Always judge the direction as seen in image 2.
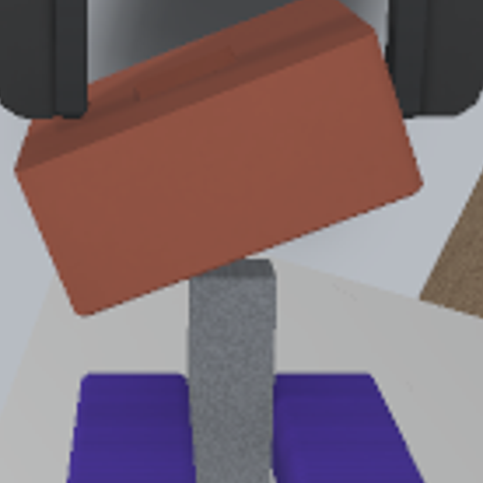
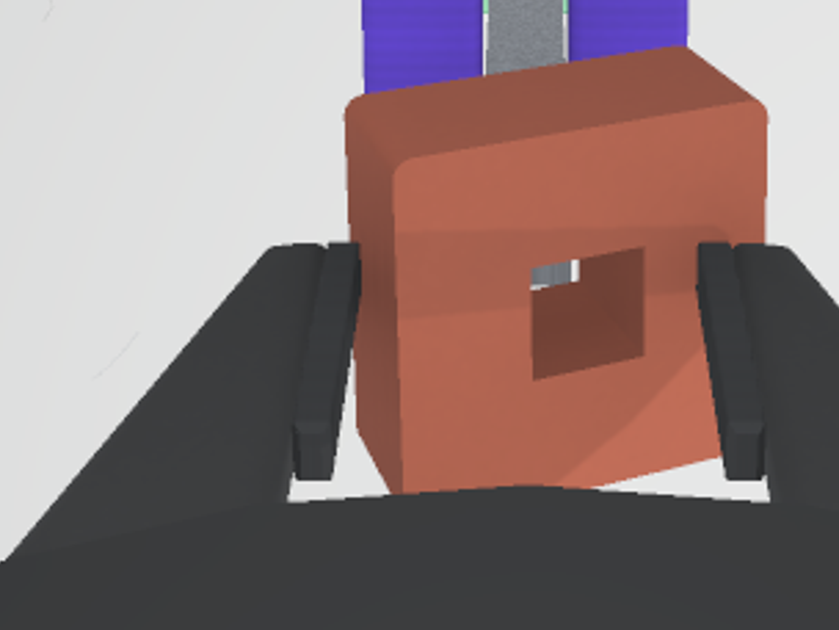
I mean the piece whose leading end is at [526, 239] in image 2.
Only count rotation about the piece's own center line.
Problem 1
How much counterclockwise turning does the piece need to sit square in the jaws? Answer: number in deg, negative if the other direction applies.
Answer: -1
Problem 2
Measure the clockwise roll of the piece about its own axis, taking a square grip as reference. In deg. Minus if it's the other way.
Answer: -1
